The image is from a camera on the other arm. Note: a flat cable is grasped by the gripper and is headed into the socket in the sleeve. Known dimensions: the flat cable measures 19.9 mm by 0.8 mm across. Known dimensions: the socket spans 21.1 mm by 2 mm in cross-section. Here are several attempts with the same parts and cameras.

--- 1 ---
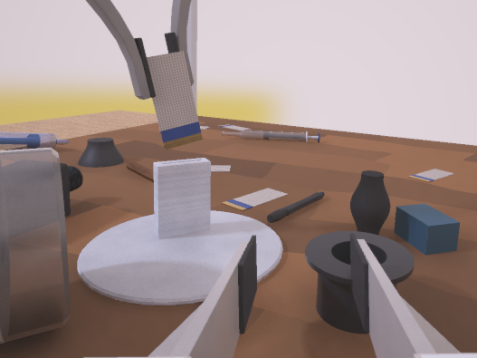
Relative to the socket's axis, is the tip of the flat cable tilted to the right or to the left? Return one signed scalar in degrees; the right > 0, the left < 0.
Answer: 11.9
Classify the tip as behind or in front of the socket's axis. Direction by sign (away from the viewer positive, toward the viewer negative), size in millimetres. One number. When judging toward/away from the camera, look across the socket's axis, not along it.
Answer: -2.4
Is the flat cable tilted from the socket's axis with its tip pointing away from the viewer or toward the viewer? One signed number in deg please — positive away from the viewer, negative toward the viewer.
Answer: 4.4

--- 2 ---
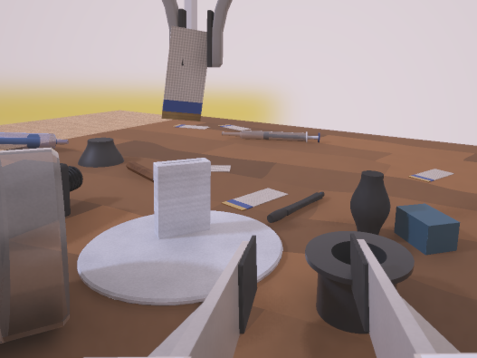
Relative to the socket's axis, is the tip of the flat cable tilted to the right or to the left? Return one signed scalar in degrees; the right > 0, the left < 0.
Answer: -6.6
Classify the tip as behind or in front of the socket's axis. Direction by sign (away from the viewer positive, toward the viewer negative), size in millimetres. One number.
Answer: 1.9
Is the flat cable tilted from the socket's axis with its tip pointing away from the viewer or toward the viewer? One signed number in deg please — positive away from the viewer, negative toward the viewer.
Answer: 4.5

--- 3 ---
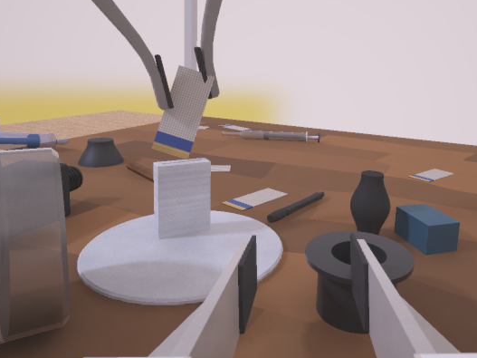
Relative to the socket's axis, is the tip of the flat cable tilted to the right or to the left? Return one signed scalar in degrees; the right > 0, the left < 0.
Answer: -17.7
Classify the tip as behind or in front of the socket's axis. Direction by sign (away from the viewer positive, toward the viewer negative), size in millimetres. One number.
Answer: 5.3
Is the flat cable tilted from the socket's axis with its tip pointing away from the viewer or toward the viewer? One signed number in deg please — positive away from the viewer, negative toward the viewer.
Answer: -5.6

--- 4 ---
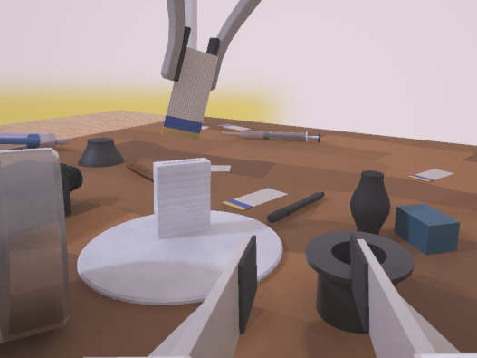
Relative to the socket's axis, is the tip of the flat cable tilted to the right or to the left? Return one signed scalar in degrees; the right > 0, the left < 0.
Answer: -13.2
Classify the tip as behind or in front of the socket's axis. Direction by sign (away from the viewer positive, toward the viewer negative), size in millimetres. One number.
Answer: 3.3
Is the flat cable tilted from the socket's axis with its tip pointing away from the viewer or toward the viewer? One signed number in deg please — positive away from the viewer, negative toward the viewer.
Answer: -4.3

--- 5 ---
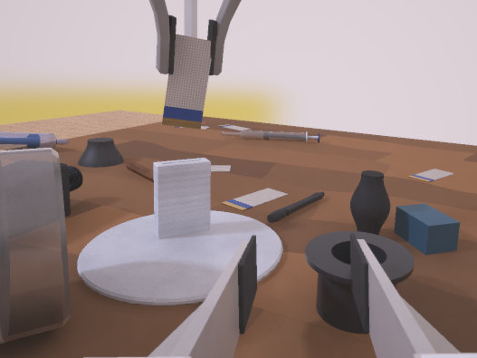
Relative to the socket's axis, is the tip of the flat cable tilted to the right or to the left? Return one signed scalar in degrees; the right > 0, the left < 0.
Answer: -7.9
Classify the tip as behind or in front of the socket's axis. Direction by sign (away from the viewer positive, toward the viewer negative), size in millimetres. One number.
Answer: 2.7
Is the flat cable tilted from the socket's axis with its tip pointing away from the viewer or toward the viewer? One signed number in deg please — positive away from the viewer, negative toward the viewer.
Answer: 3.0

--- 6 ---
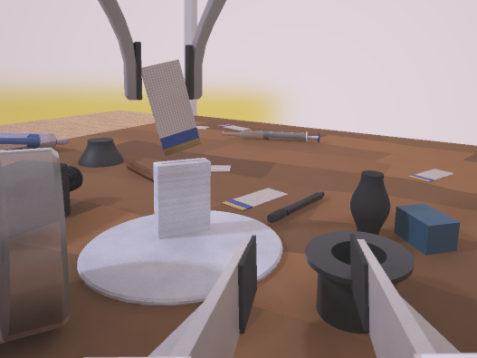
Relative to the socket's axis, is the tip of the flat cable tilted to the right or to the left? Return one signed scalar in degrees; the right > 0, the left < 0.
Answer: 14.0
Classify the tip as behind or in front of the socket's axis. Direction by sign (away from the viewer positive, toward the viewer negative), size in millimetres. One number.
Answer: 2.9
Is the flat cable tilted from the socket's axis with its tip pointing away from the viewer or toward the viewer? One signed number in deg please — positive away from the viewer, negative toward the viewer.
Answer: 4.4

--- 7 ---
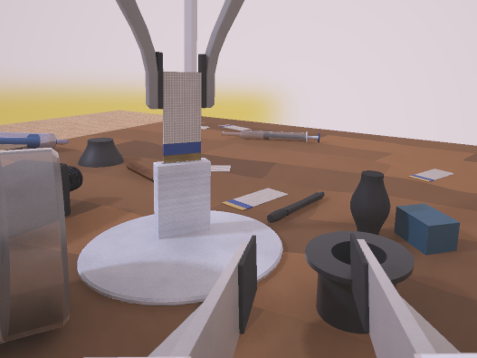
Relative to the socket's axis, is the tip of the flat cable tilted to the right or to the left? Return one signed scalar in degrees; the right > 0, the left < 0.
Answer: 0.0
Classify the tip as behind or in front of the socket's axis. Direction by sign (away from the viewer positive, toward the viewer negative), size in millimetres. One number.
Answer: 0.0
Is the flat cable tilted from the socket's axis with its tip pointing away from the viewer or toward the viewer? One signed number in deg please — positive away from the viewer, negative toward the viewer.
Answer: 0.0

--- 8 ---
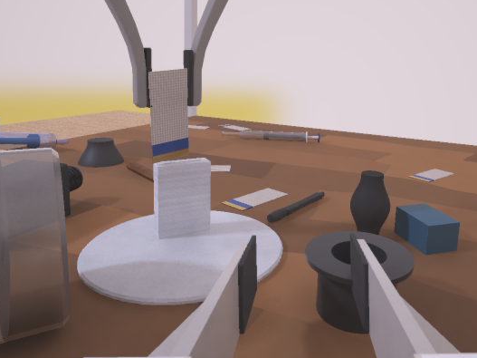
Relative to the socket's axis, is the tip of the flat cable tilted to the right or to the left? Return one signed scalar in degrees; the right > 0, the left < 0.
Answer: 1.0
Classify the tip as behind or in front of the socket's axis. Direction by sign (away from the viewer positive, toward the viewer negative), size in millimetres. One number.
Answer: -1.6
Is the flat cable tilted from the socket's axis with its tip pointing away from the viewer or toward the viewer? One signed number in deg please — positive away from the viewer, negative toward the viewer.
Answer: 10.7
